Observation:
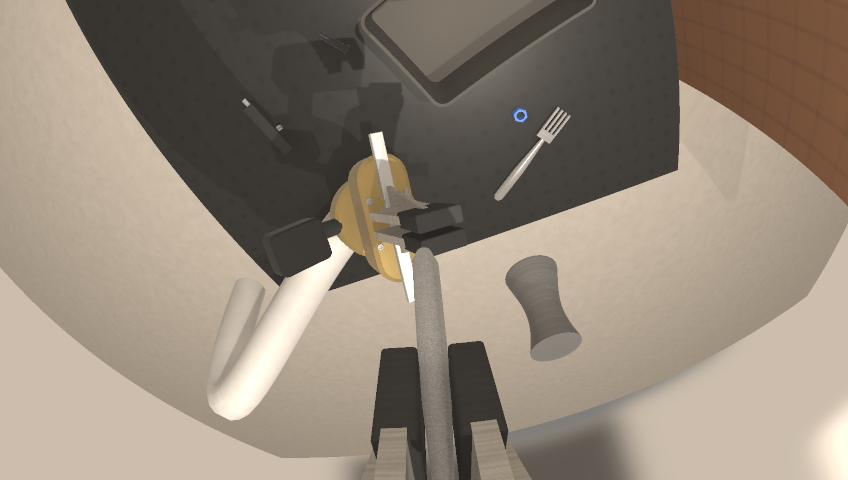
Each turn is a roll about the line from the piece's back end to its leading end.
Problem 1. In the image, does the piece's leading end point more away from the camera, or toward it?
away
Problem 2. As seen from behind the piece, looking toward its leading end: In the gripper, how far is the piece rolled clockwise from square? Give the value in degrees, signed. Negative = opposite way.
-19
